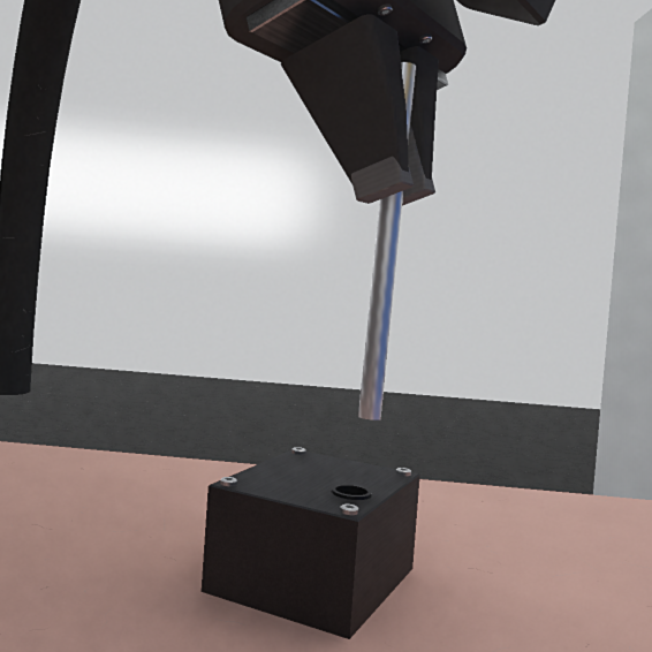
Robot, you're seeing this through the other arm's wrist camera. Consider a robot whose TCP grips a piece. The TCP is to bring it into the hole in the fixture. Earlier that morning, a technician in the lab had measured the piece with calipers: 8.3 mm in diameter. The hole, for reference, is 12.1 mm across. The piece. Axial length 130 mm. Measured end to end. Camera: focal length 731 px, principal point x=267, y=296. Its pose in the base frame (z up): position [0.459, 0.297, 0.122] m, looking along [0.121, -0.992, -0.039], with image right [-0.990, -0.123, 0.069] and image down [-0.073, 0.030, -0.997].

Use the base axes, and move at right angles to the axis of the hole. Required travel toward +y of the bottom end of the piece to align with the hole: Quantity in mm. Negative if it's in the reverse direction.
-2
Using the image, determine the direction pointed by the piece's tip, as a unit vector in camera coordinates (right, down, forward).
[-0.10, 1.00, 0.00]
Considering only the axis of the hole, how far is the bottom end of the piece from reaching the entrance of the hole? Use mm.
28 mm
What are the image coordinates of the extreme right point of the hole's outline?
x=368, y=492
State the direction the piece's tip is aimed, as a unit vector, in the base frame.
[0.03, 0.04, -1.00]
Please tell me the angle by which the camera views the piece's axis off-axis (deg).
82
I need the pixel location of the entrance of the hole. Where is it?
x=351, y=490
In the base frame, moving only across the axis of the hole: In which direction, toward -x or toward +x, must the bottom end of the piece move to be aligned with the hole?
+x
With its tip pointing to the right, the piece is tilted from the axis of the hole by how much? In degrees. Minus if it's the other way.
-1
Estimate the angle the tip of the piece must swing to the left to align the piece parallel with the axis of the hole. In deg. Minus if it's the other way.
-1
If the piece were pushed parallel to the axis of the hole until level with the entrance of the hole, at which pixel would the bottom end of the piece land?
x=363, y=493
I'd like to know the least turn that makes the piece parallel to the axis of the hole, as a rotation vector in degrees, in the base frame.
[-2, 1, 0]
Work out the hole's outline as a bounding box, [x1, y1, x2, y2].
[335, 485, 368, 495]
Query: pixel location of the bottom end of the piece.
x=369, y=417
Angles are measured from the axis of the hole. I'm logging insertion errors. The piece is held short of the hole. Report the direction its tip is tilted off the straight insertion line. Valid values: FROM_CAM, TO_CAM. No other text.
TO_CAM
